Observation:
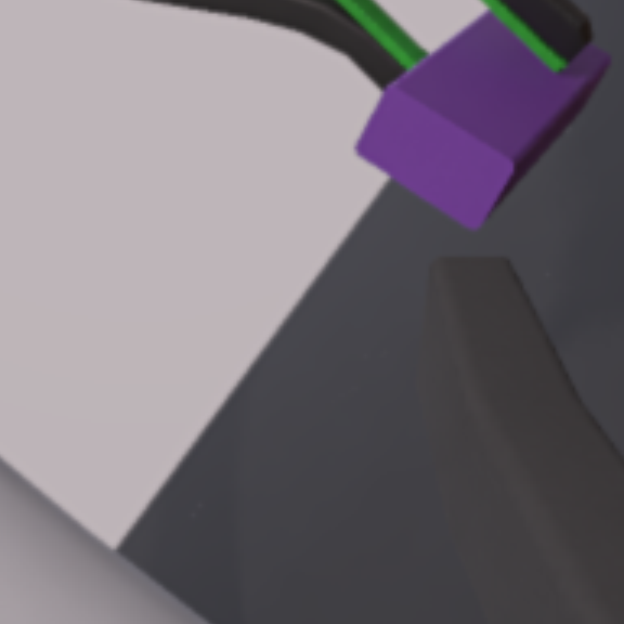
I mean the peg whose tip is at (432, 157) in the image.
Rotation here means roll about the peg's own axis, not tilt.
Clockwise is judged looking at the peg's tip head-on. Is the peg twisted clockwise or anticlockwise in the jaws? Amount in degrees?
Anticlockwise, 14°
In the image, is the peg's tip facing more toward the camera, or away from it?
Toward
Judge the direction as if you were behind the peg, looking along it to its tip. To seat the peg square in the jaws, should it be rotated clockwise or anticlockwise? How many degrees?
Anticlockwise, 14°
